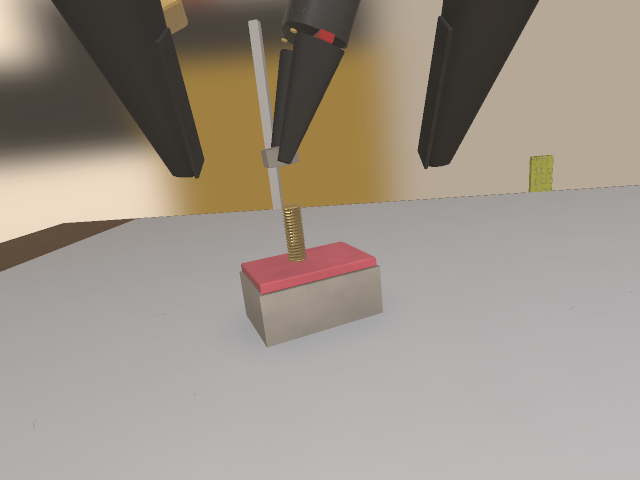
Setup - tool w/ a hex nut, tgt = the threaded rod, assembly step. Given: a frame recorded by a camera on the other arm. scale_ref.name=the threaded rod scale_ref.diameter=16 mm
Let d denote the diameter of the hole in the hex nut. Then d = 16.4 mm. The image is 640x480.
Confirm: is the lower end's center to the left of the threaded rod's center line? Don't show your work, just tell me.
Yes
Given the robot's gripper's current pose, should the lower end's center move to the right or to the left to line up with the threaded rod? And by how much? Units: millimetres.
Right, 3.6 mm
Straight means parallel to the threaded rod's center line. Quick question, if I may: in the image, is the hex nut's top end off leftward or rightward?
It is off 4° leftward.
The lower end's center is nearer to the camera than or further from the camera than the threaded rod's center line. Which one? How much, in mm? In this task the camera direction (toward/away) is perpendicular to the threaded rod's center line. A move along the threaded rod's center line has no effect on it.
Unclear from this view: probably between 15.0 mm nearer and 4.0 mm further. A closer look or another angle would help.
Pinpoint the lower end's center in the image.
(281, 164)
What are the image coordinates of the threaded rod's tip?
(291, 205)
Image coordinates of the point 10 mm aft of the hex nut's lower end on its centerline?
(279, 152)
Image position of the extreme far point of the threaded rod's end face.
(290, 204)
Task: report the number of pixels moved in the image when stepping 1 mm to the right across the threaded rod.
1.2
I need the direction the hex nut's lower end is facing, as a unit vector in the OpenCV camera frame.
[0.16, 0.94, 0.30]
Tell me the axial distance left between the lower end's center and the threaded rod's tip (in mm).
34.6 mm
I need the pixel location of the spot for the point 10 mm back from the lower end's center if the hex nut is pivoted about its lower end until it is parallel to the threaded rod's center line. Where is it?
(280, 151)
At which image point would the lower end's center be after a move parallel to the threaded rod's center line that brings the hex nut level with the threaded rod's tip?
(286, 206)
